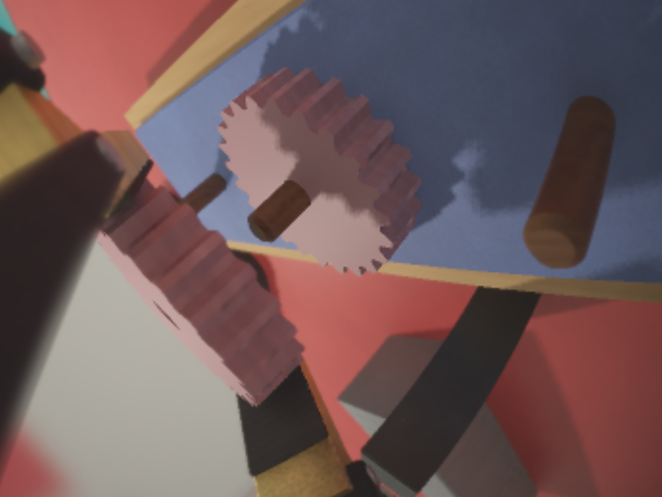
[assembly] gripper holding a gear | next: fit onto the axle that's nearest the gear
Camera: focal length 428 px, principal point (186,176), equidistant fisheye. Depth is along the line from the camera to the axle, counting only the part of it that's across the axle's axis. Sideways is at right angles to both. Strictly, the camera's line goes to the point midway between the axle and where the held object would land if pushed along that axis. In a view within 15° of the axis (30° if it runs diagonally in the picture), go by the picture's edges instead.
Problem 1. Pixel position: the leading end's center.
(210,275)
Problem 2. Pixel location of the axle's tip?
(257,232)
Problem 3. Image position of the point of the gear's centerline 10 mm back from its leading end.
(176,306)
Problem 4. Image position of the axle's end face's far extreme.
(254,235)
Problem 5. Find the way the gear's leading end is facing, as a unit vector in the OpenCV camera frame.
[0.73, -0.60, 0.31]
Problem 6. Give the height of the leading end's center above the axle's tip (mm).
14 mm
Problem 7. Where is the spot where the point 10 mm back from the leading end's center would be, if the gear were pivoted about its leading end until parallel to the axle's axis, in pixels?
(176,306)
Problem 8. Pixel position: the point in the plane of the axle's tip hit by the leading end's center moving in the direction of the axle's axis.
(257,232)
